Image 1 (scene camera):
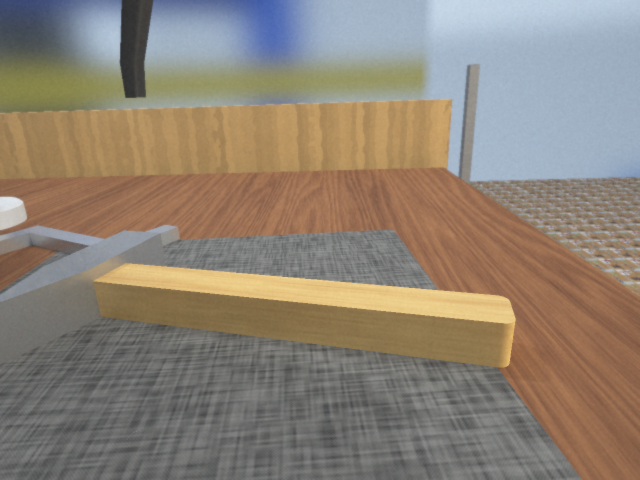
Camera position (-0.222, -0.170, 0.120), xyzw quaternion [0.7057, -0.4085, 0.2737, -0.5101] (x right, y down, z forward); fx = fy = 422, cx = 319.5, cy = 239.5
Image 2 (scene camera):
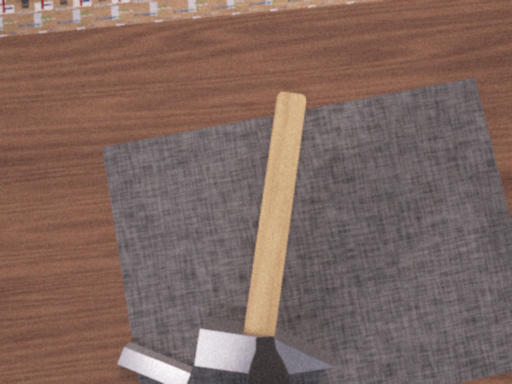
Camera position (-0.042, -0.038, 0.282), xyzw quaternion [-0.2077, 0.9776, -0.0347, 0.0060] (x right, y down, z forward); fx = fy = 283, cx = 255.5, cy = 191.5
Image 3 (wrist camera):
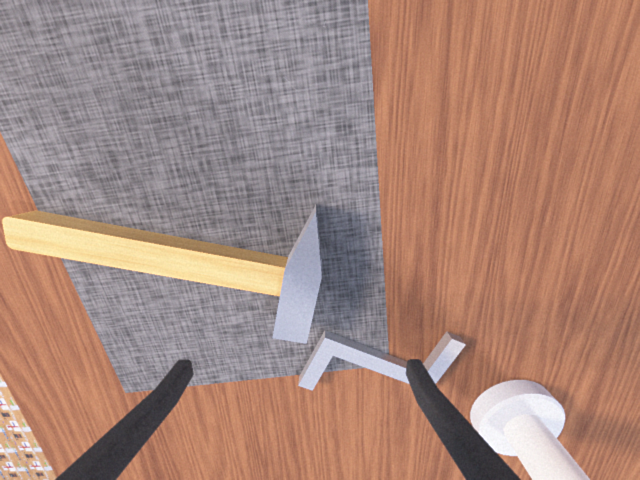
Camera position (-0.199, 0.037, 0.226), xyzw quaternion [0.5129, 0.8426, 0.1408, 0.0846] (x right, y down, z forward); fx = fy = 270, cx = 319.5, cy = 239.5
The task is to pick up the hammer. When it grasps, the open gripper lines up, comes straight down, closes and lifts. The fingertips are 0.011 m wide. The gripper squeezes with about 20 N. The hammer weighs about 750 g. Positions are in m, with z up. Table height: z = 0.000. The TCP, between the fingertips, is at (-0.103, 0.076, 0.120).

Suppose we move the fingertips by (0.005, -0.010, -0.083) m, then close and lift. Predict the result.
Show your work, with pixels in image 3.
Open fingertips: (225, 286) and (360, 285)
Their height above the table: 0.037 m
Way in: clear.
Between the pads: nothing. They close 0.007 m short of it.
Answer: The fingers miss it, and close on air.

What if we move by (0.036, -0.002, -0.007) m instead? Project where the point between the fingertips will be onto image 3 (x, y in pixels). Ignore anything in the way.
(269, 402)

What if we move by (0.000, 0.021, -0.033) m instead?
(333, 339)

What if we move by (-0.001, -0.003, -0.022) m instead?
(297, 335)

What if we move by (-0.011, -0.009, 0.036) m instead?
(283, 416)
